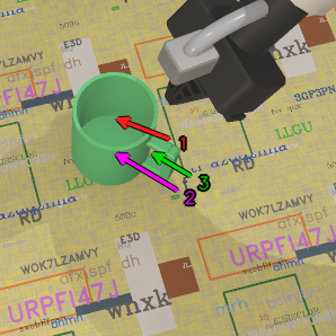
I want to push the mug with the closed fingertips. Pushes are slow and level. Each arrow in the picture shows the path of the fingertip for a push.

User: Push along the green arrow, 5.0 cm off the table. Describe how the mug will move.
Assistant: It slides along with almost no turn.

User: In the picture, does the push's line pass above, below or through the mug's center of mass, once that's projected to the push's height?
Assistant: Through it

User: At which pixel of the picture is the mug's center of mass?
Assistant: (117, 136)

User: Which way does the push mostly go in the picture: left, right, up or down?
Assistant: left

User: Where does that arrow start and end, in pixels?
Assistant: From (189, 175) to (154, 154)
